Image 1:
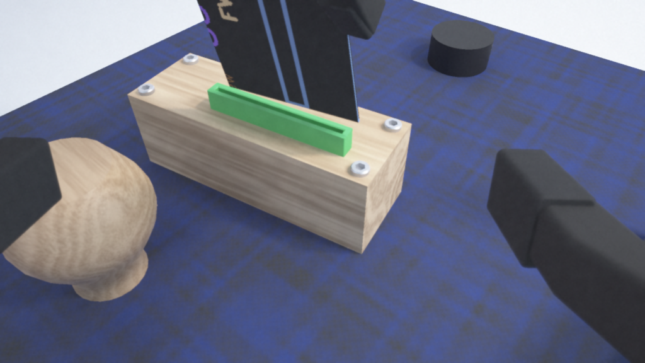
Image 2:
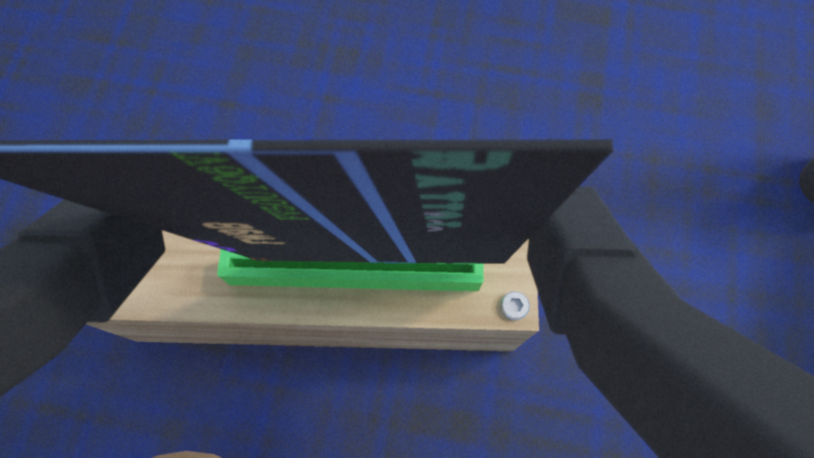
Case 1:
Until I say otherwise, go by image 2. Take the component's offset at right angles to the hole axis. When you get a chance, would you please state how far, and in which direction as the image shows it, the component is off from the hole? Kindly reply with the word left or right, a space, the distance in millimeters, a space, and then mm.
right 6 mm
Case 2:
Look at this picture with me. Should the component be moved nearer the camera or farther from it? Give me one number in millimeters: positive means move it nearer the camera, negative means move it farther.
-2 mm
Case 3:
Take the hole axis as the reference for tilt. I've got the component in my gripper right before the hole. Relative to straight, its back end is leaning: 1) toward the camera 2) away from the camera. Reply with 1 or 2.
1
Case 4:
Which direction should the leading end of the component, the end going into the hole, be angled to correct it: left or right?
left
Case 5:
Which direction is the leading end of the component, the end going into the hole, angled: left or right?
right
